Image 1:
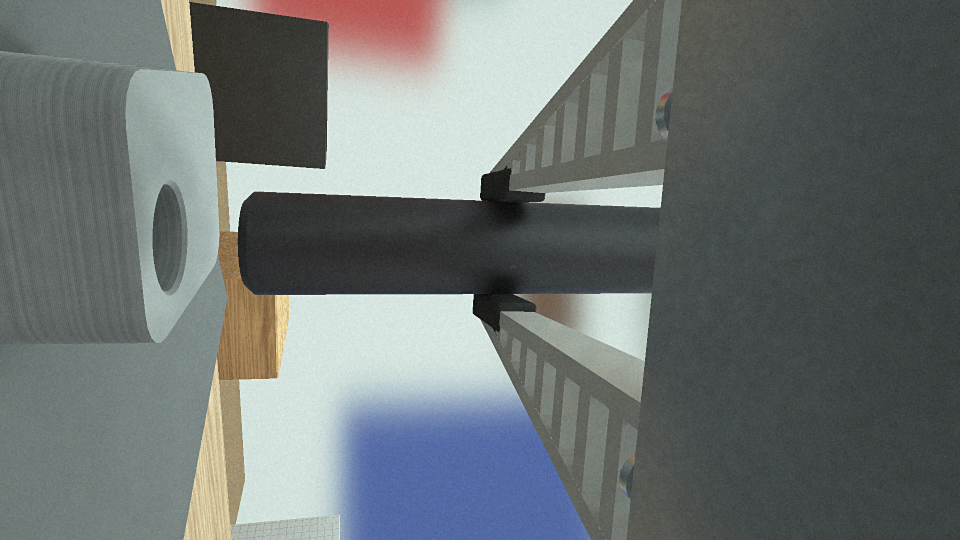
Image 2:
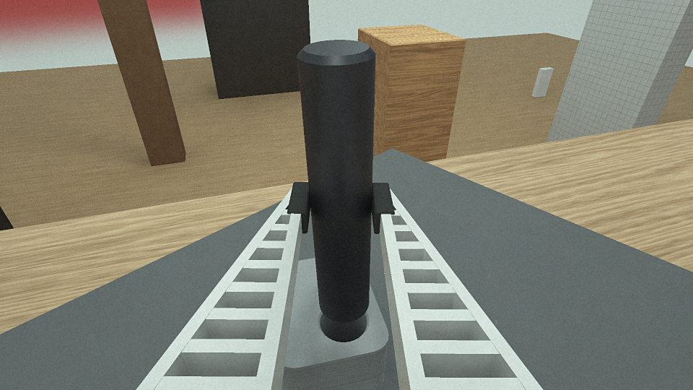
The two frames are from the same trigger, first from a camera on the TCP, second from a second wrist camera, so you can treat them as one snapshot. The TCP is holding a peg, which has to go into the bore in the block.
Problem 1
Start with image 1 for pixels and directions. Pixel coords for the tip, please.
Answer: [246, 243]
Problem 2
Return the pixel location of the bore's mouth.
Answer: [171, 238]
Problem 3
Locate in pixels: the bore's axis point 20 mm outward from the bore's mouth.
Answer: [266, 241]
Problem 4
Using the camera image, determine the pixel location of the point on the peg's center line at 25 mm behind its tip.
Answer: [359, 245]
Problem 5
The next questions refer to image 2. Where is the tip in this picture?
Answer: [344, 304]
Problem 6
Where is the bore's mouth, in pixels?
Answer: [343, 320]
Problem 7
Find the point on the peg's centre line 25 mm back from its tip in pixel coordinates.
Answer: [342, 266]
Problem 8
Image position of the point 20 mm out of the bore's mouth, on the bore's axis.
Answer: [343, 293]
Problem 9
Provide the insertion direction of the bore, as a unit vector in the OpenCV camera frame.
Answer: [0.00, 0.83, 0.55]
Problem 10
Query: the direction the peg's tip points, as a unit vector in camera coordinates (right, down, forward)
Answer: [0.02, 0.82, 0.58]
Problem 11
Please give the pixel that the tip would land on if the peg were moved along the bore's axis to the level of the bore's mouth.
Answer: [344, 326]
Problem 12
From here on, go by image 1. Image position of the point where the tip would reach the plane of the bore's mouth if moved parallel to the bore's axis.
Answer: [167, 240]
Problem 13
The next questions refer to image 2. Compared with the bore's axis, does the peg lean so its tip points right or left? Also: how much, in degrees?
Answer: 1.2 deg right
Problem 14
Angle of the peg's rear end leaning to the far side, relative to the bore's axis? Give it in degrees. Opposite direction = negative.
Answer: -1.4
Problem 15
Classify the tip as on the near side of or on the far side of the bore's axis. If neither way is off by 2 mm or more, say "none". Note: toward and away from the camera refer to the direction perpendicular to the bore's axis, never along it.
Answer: Near side
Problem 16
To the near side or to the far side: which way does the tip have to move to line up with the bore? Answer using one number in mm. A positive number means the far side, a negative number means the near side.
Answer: 3.4
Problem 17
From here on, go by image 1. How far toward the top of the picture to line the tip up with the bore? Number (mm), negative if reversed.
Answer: 0.5
